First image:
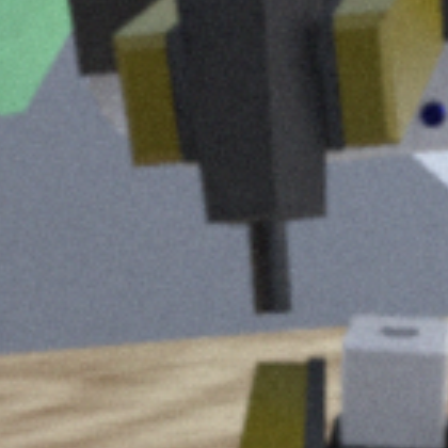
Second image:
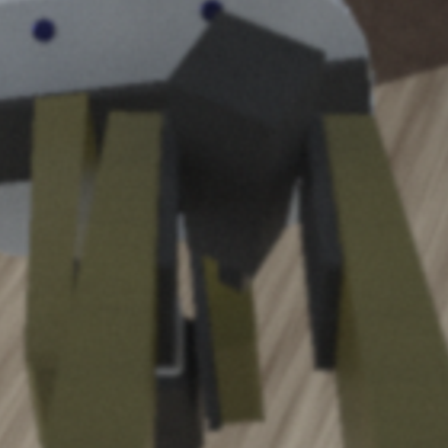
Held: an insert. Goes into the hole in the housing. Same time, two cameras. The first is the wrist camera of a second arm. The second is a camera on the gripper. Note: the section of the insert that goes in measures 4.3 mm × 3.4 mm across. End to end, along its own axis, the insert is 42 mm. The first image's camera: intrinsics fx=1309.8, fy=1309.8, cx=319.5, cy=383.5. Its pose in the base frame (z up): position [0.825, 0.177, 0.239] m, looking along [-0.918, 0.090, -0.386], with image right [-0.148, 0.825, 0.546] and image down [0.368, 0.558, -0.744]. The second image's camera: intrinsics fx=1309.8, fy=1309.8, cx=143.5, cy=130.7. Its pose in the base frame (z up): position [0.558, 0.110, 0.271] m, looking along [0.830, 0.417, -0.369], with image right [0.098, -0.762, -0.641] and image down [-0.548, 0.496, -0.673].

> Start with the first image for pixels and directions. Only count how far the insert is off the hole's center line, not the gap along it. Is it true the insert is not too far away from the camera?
No
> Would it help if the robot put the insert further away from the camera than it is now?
No
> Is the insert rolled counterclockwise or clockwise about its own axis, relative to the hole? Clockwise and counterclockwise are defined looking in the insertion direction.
Clockwise
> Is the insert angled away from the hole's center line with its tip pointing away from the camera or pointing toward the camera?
Toward
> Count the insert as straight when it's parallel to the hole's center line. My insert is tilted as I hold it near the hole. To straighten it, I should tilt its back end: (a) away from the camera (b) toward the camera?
b
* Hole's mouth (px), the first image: (398, 331)
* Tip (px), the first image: (273, 313)
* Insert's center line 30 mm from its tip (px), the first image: (253, 38)
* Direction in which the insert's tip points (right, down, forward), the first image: [0.07, 1.00, 0.05]
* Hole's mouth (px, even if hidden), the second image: (130, 285)
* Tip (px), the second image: (233, 280)
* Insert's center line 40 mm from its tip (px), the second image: (245, 80)
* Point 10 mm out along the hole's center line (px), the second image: (119, 226)
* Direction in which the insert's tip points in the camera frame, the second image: [0.02, 0.62, 0.78]
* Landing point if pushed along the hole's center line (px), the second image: (234, 285)
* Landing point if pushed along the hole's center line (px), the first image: (273, 320)
